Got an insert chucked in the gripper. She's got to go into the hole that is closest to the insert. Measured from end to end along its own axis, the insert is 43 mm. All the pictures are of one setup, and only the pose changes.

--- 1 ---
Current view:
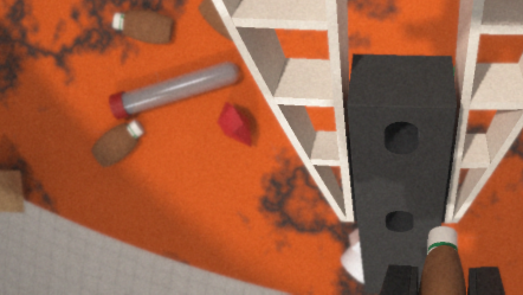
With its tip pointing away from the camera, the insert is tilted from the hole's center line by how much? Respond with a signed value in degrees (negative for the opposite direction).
5

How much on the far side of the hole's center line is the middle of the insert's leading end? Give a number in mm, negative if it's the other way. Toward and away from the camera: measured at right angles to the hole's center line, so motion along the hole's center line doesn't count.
-6

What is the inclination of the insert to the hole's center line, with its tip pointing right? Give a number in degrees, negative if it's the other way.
3

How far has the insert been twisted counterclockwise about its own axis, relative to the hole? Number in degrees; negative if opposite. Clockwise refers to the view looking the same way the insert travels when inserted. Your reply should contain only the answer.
-1

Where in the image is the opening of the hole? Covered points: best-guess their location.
(399, 221)

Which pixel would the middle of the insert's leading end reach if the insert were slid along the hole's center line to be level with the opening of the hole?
(440, 209)

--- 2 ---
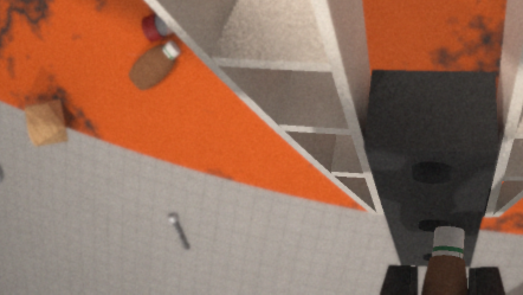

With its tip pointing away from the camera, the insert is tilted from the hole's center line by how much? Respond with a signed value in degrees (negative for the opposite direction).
-2

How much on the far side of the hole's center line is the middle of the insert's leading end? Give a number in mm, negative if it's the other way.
0

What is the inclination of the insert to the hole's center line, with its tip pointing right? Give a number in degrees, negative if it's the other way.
3

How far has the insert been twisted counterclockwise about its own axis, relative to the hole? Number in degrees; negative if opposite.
0

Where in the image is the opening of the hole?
(434, 226)

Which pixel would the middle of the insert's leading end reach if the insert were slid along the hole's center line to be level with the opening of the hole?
(449, 226)

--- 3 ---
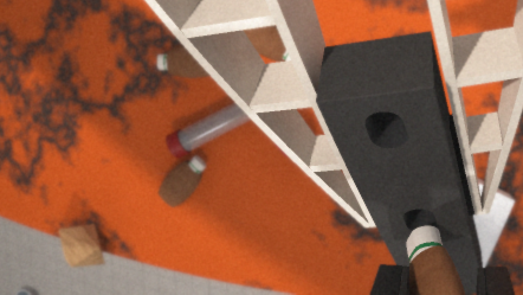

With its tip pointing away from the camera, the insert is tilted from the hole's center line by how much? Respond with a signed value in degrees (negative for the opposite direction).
1

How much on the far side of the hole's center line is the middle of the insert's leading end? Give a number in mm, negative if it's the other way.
4

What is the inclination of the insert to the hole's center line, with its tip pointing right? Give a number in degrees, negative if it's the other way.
-8

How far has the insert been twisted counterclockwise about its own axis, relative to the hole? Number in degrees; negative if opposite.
-29

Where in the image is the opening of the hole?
(420, 220)

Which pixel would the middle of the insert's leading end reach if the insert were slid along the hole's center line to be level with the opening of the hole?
(422, 228)

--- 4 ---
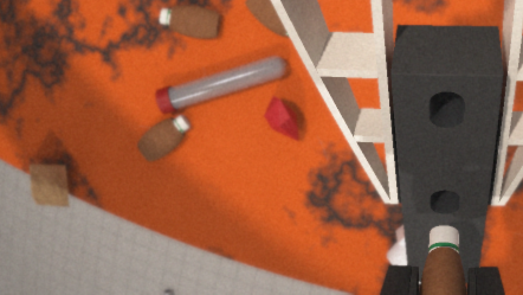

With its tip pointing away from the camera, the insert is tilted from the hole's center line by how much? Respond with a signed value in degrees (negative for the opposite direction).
0

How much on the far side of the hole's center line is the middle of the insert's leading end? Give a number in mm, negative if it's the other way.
0

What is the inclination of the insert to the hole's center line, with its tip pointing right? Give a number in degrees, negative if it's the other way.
0

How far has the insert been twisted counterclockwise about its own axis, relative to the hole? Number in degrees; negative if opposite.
0

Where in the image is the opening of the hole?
(444, 202)

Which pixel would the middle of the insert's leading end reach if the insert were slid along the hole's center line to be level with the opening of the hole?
(444, 202)

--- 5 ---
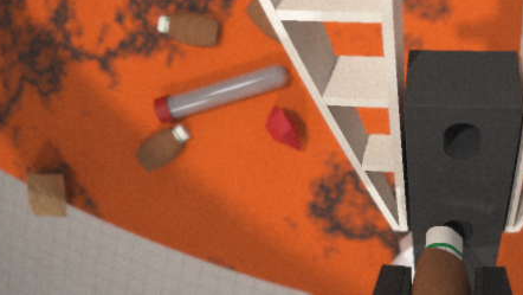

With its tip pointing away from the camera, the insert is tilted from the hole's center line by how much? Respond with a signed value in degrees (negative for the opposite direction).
0

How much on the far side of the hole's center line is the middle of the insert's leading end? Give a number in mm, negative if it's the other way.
1

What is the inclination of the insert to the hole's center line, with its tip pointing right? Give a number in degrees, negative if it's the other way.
0

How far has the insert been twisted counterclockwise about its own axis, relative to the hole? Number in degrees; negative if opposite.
31

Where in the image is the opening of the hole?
(457, 231)

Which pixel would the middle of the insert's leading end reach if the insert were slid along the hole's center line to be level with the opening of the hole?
(444, 232)

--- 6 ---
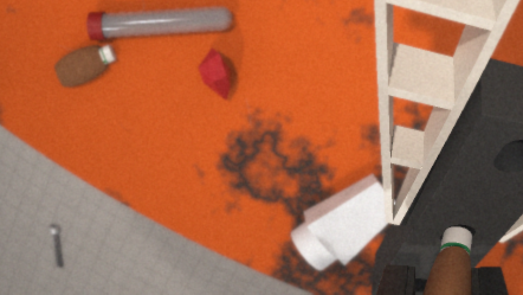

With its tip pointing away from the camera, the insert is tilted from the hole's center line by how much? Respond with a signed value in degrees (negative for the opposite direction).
5

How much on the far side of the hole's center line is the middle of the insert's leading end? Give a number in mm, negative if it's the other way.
0

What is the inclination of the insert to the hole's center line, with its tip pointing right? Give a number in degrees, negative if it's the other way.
7

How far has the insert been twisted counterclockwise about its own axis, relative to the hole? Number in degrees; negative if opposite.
12

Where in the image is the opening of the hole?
(457, 235)

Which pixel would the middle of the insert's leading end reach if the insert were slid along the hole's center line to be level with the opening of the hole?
(457, 235)

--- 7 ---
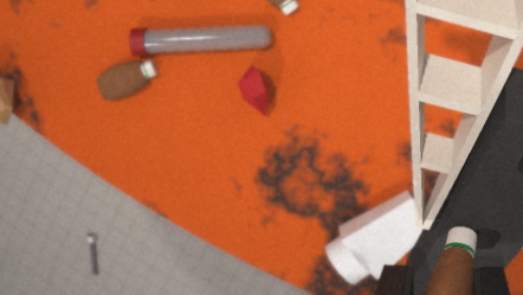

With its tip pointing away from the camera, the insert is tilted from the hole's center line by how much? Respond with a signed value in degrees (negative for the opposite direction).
2

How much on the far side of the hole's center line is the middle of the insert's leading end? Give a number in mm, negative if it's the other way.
-6

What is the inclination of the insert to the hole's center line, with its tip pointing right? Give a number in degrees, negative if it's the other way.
7

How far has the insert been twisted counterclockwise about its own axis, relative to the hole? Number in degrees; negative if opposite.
15

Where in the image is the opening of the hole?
(484, 239)

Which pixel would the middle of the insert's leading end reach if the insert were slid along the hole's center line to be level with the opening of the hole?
(463, 226)

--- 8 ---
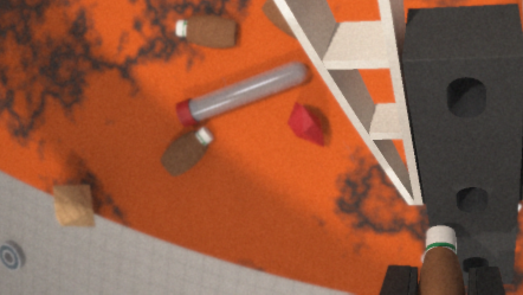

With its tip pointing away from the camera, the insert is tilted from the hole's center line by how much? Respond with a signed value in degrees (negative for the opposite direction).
1

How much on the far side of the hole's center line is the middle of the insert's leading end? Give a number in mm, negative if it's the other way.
10

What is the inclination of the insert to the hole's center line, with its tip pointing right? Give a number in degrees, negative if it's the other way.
-2

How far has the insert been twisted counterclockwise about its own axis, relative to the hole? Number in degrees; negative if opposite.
1

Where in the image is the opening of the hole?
(472, 200)

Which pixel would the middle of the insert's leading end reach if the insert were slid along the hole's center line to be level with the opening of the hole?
(441, 221)
